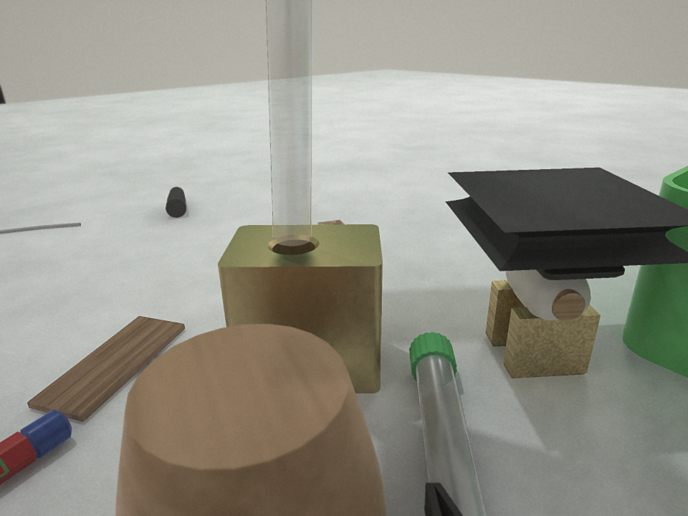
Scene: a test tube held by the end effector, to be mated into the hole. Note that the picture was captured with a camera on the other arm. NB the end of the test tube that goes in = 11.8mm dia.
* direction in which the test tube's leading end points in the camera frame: [-0.03, 0.91, 0.40]
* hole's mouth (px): (293, 244)
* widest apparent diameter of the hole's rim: 43 px
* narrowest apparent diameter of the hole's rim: 17 px
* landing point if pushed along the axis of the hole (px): (293, 250)

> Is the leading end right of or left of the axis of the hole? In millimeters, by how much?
left, 0.3 mm

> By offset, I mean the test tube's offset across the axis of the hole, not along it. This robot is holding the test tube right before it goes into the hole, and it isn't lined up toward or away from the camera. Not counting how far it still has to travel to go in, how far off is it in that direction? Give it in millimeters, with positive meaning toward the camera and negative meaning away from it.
+5.0 mm

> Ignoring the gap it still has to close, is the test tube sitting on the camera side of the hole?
Yes
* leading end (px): (292, 239)
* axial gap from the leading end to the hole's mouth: 3.8 mm
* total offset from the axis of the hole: 5.0 mm
